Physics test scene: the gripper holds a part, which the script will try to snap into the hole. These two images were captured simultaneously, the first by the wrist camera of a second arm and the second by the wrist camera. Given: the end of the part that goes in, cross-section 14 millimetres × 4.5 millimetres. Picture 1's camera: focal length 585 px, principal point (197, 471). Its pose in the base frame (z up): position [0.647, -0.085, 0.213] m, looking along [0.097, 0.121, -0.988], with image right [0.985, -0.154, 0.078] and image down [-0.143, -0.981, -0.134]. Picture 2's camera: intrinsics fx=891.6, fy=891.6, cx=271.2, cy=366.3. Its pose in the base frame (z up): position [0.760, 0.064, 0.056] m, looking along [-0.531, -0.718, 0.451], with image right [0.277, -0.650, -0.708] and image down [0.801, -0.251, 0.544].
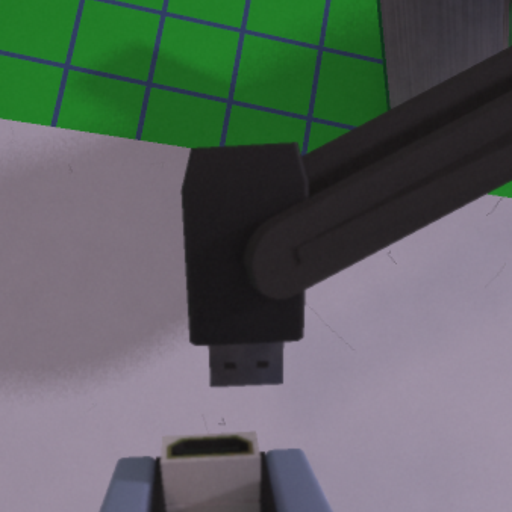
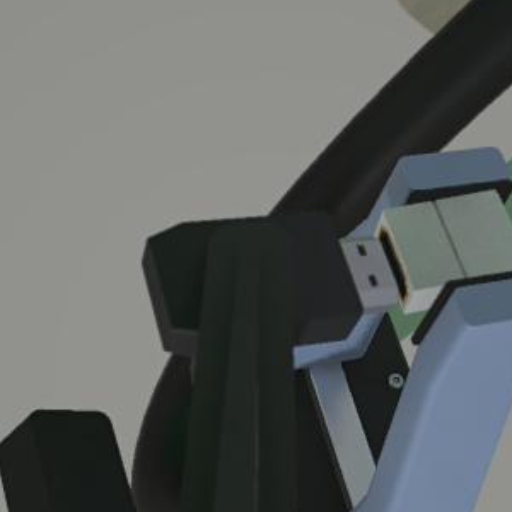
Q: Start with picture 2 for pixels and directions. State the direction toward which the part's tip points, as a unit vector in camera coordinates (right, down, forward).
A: [0.93, -0.13, 0.35]
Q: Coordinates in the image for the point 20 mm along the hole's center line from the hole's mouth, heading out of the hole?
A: (292, 281)
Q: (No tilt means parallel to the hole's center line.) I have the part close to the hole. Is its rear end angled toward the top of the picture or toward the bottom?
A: Top
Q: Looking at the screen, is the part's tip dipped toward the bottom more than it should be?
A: Yes
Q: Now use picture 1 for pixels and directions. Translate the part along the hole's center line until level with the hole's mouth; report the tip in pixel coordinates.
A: (245, 412)
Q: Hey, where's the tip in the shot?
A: (245, 382)
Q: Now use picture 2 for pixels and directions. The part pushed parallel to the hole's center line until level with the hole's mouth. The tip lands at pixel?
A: (421, 263)
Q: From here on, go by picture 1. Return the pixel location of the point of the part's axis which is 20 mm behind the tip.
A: (244, 277)
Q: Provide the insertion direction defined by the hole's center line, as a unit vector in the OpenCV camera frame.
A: [0.05, 0.79, 0.61]
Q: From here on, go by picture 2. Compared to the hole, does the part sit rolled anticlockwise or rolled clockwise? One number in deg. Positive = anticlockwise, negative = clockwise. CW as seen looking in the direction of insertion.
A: -0.6
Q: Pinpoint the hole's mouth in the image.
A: (393, 262)
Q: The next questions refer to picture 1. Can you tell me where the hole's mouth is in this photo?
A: (209, 446)
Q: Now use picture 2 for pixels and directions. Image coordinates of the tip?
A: (384, 270)
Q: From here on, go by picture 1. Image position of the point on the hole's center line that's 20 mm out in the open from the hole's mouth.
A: (204, 349)
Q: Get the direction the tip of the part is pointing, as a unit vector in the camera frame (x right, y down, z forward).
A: [0.05, 0.89, 0.46]
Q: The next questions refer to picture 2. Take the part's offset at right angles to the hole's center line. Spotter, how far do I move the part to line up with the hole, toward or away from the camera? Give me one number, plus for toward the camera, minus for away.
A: -13.7 mm
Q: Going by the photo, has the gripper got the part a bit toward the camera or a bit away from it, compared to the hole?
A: A bit toward the camera, 13.7 mm.
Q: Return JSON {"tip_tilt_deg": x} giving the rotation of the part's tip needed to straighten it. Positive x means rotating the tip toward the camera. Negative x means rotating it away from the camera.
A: {"tip_tilt_deg": 9.0}
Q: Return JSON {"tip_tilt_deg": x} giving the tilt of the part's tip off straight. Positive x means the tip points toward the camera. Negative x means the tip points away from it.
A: {"tip_tilt_deg": -9.0}
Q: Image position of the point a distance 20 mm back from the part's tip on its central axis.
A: (278, 281)
